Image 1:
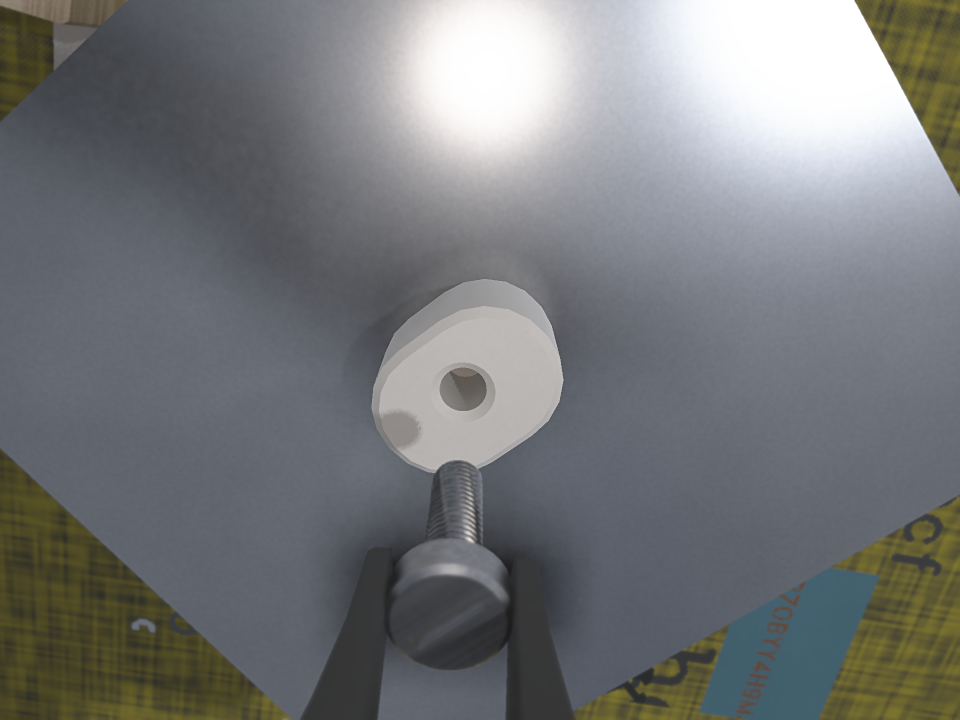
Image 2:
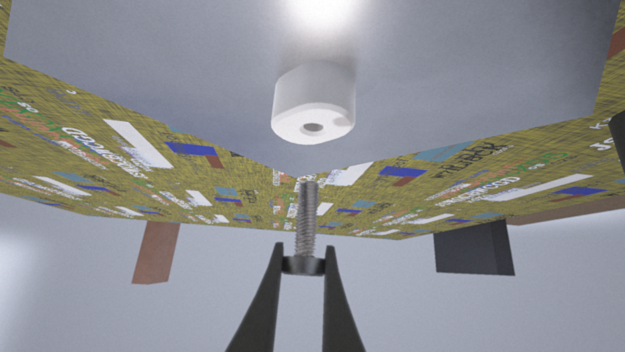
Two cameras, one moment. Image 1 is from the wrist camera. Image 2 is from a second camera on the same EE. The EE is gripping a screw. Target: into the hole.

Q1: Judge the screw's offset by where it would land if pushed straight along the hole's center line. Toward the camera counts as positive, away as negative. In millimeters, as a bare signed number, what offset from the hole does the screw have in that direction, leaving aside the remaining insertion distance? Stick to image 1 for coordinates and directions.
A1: -3
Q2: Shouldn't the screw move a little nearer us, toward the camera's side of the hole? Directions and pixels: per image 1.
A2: Yes
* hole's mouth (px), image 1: (462, 392)
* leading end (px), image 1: (457, 481)
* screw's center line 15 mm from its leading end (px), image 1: (452, 556)
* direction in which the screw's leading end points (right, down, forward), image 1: [0.01, -0.35, 0.94]
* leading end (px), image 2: (309, 183)
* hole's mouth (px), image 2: (313, 130)
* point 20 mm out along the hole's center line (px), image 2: (309, 190)
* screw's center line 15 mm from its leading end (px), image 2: (305, 236)
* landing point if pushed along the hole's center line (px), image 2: (313, 125)
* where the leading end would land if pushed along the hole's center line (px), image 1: (462, 413)
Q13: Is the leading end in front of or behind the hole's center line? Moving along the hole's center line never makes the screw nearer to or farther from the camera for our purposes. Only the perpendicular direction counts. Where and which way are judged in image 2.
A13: in front
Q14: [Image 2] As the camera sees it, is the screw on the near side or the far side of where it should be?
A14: the near side
